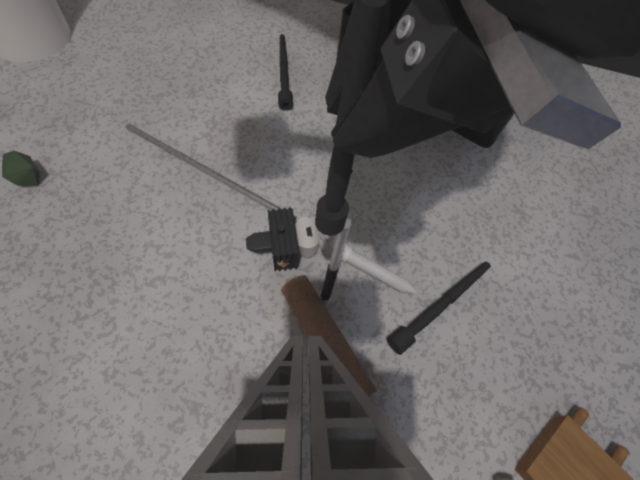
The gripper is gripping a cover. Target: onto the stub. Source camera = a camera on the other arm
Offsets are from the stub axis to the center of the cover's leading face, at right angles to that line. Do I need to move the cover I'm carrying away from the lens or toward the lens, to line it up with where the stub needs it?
I need to move it away from the lens.

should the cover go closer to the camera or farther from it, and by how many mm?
farther from the camera, 2 mm

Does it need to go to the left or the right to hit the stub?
right
